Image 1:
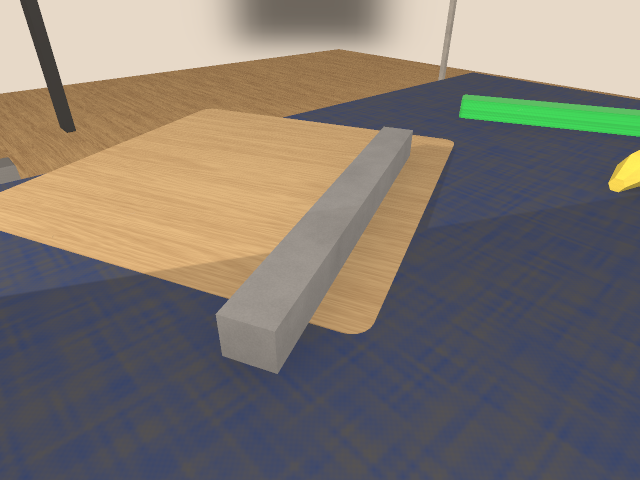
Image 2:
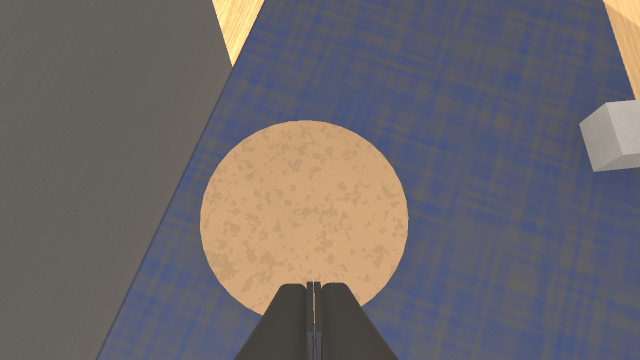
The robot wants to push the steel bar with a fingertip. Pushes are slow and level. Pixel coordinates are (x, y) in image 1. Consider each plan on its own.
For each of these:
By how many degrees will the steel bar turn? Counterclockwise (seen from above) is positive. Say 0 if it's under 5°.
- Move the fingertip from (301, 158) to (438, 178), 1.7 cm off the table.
-31
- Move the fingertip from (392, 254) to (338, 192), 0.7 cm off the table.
0
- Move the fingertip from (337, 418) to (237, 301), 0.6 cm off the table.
-14
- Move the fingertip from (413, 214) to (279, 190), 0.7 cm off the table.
27
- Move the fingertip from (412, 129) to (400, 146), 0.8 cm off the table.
0
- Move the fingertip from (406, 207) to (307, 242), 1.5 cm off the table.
-9
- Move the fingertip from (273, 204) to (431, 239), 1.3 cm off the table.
34
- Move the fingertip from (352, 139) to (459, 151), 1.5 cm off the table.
-28
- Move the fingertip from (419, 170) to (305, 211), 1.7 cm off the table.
0
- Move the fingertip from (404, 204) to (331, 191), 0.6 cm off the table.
17
